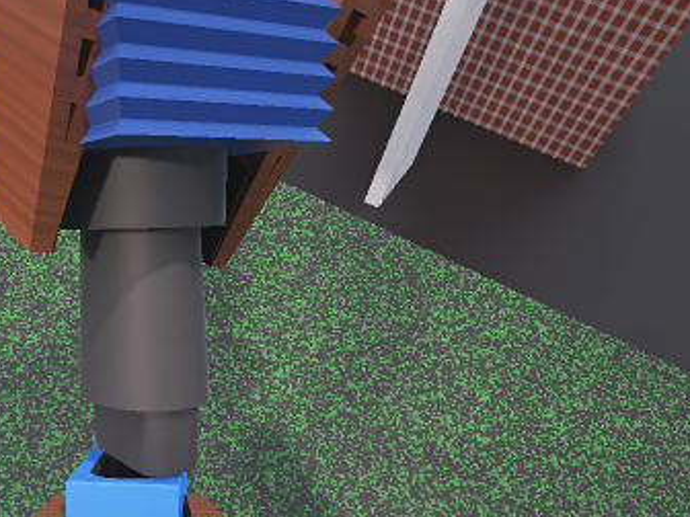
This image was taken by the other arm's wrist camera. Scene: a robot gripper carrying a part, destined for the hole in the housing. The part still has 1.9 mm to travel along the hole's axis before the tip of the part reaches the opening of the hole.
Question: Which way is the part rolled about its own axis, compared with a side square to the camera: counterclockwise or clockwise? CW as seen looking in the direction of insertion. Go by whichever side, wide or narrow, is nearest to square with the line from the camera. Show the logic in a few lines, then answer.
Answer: Across its tip, its midline runs from [119, 460] to [168, 450]
Square to the camera, that would run from [116, 456] to [172, 454]
So it's rolled about 29° counterclockwise
Final answer: counterclockwise
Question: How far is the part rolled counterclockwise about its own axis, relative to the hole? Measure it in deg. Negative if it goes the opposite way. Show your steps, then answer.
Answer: Across its tip, its midline runs from [119, 460] to [168, 450]
Matched to the hole, that would run from [116, 454] to [172, 455]
So it's rolled about 36° counterclockwise
Final answer: 36
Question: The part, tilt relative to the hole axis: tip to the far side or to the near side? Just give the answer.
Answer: far side
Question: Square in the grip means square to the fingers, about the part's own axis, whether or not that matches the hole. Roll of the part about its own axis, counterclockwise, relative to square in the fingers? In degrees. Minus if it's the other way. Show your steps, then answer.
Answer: Across its tip, its midline runs from [119, 460] to [168, 450]
Square in the fingers, that would run from [122, 462] to [165, 448]
So it's rolled about 11° clockwise
Final answer: -11
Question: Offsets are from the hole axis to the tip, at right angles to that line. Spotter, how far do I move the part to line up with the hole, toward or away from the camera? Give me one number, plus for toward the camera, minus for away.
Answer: -3.6 mm
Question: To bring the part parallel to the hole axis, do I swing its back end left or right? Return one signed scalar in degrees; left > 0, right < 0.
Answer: -2
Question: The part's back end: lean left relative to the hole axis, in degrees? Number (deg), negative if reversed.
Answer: 2
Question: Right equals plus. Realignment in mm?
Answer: -2.3 mm
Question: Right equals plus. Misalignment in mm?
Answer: 2.3 mm
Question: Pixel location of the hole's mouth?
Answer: [133, 459]
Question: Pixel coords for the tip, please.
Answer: [144, 455]
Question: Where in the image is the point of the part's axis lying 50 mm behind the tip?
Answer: [138, 197]
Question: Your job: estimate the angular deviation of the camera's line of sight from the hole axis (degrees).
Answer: 76°
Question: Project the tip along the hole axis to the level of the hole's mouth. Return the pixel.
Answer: [144, 463]
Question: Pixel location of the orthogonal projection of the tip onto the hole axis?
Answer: [133, 451]
